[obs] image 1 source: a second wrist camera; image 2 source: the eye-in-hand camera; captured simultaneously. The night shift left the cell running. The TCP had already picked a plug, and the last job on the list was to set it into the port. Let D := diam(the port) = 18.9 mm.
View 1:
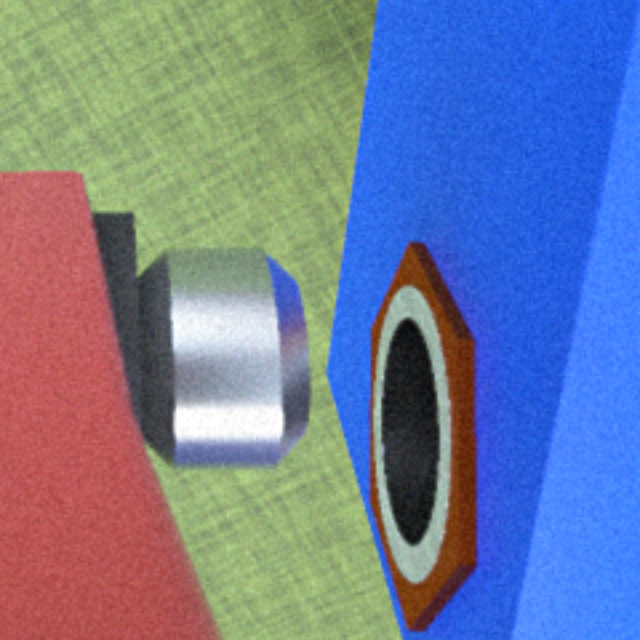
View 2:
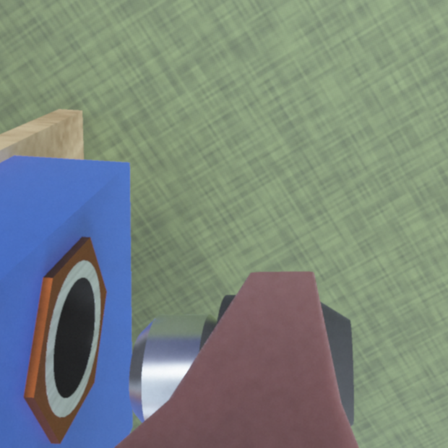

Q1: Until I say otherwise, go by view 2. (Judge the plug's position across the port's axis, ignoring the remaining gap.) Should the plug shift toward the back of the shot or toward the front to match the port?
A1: Toward the front
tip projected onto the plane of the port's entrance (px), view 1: (417, 365)

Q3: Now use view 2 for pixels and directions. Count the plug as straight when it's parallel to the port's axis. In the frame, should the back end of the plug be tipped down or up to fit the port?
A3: down

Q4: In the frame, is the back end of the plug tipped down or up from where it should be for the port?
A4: up
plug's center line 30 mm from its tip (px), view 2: (323, 371)
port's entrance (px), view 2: (76, 336)
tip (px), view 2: (141, 372)
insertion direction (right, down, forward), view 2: [-1.00, -0.06, -0.01]

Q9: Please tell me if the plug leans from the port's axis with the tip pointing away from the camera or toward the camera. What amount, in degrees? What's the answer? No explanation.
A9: away, 4°

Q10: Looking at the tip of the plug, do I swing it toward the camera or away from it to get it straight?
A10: Toward
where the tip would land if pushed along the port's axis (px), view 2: (77, 369)
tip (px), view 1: (297, 355)
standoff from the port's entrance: 10.5 mm
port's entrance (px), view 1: (408, 428)
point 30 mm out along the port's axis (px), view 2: (261, 347)
